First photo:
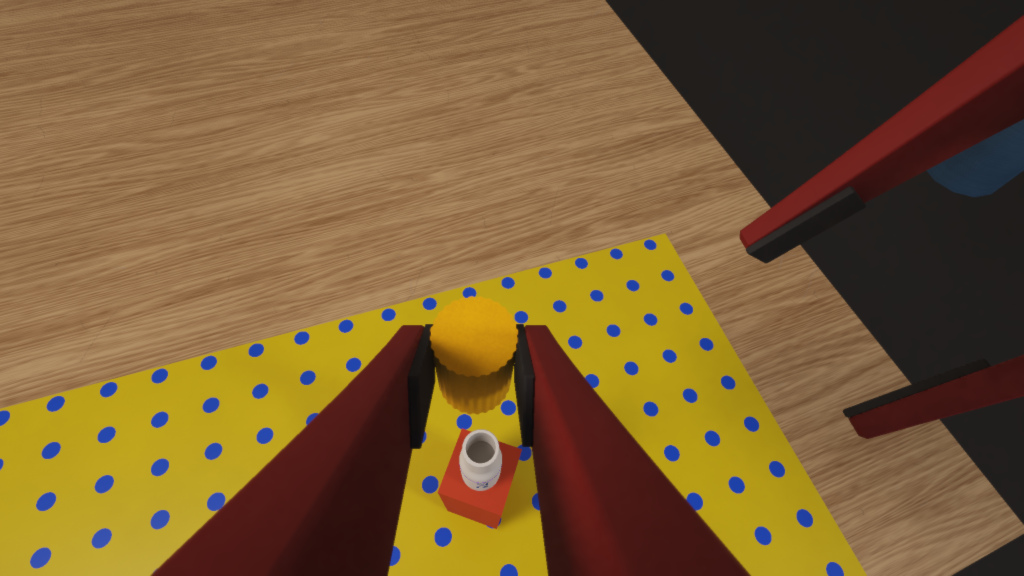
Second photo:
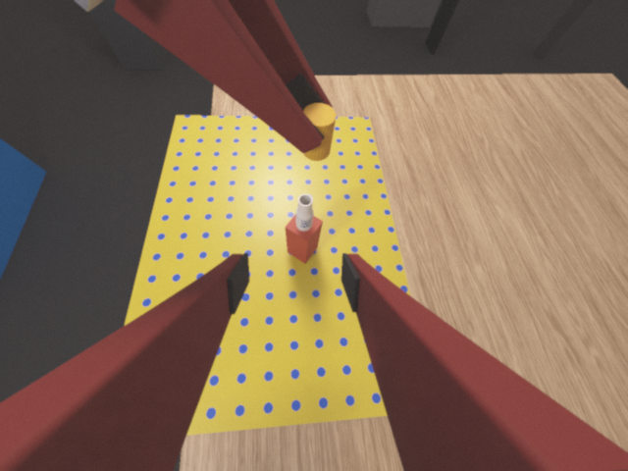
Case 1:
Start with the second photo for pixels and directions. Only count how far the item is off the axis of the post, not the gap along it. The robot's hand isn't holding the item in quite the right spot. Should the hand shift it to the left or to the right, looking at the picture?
It should shift it to the left.

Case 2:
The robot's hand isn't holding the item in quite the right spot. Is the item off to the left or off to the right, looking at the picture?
It's off to the right.

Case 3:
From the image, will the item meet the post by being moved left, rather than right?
Yes

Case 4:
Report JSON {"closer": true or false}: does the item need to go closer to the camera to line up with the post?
{"closer": true}
